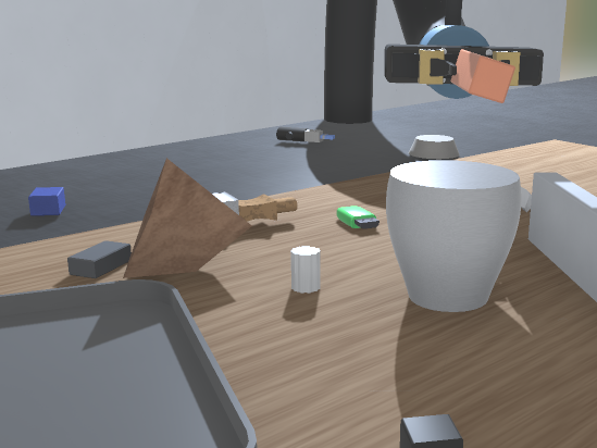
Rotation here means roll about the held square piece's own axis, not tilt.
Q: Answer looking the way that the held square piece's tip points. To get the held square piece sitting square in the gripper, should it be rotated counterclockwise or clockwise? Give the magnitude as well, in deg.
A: Clockwise, 15°
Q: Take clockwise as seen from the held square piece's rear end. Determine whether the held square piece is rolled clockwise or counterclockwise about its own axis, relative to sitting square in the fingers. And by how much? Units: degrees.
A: Counterclockwise, 15°
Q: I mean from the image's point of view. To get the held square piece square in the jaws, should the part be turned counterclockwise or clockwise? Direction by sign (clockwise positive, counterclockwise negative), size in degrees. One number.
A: -15
